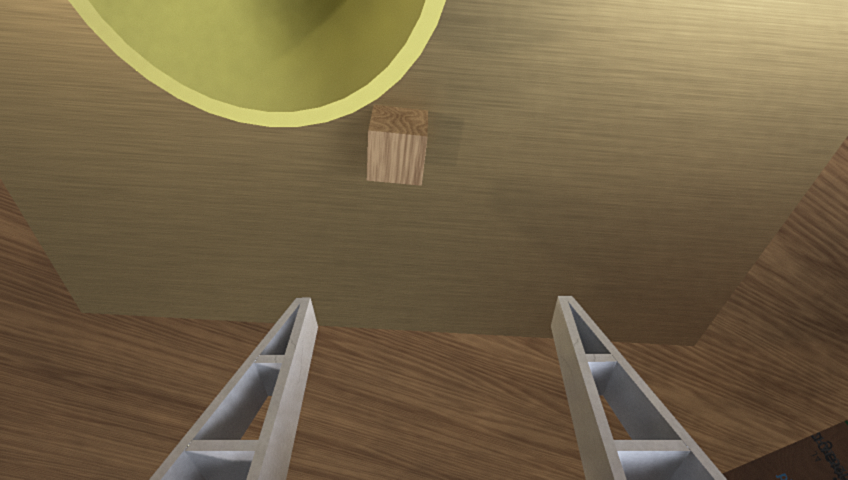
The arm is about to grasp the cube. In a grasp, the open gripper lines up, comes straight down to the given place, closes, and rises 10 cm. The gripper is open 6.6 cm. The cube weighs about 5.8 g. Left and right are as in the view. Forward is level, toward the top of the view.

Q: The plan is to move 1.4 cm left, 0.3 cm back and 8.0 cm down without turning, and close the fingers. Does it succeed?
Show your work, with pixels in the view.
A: Open fingertips: [318, 168] and [479, 166]
Their height above the table: 0.9 cm
Way in: clear.
The fingers overlap it by 1.3 cm from their tips.
Width at the pads: 2.1 cm
Once gripped, the pads press on it head-on.
Weight: about 5.8 g
Center of mass: [397, 145], 0.9 cm horizontally from the middle of where it's gripped
The pads can hold that.
Answer: Yes
